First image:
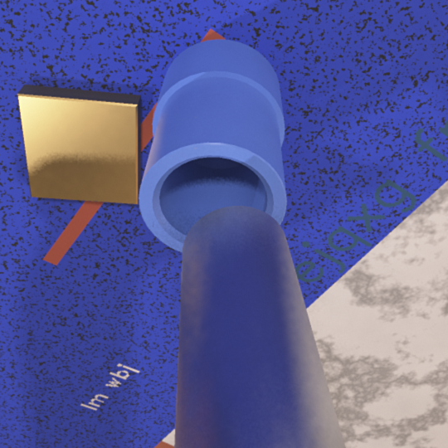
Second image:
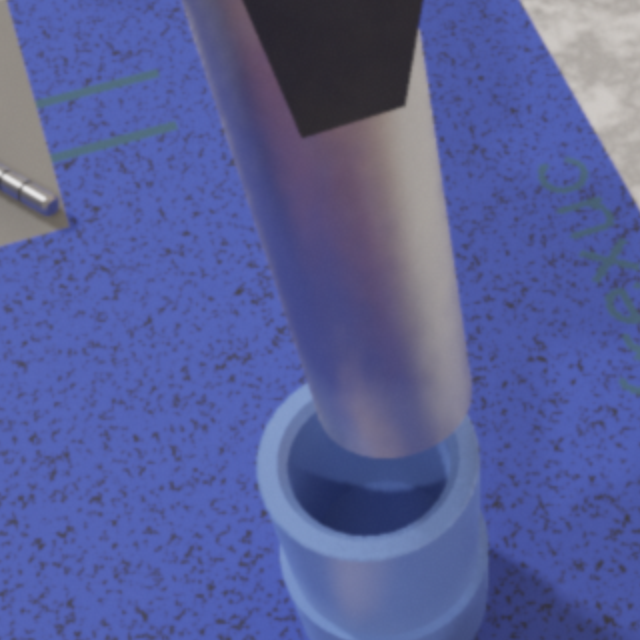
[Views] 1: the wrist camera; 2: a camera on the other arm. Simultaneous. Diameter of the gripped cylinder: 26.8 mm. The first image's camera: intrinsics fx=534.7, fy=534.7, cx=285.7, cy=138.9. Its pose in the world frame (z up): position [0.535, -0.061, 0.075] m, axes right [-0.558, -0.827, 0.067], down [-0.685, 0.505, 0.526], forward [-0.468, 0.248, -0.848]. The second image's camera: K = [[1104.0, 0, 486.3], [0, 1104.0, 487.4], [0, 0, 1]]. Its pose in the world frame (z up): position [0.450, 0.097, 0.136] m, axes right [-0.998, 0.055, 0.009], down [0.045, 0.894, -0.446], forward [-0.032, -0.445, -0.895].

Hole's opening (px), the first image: x=213, y=205
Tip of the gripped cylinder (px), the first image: x=235, y=251
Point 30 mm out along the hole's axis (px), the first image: x=207, y=287
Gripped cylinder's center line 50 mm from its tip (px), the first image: x=255, y=417
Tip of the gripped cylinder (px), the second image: x=394, y=396
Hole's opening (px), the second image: x=368, y=457
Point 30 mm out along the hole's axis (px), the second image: x=351, y=368
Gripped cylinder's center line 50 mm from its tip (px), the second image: x=337, y=155
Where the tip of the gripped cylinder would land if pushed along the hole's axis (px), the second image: x=400, y=439
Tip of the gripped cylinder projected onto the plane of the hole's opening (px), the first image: x=236, y=212

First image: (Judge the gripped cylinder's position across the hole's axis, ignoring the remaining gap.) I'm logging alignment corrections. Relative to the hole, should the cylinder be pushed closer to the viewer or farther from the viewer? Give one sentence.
It should be pushed closer to the viewer.

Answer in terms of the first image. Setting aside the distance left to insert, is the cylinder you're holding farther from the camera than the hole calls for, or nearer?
Farther

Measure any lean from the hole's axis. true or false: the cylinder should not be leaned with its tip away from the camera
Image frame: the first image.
true

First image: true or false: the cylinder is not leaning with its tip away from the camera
false

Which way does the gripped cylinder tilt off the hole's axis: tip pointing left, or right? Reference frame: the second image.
Right
